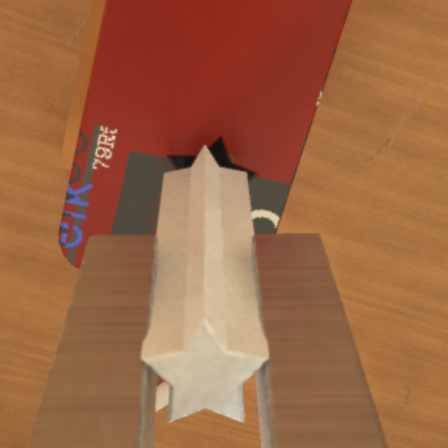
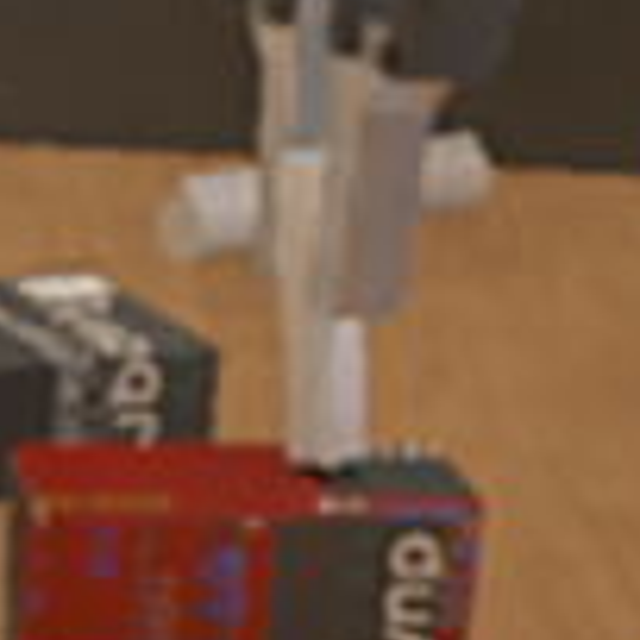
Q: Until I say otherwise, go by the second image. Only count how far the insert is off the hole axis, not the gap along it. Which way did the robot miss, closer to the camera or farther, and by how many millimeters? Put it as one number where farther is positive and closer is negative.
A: -1 mm
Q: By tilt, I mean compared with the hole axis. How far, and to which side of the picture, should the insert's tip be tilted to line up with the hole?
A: 8° to the left
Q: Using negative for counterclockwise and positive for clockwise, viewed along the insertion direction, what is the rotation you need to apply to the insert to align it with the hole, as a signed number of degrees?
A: +14°
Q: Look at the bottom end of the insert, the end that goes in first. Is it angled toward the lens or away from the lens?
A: away
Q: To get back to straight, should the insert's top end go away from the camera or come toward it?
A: Away
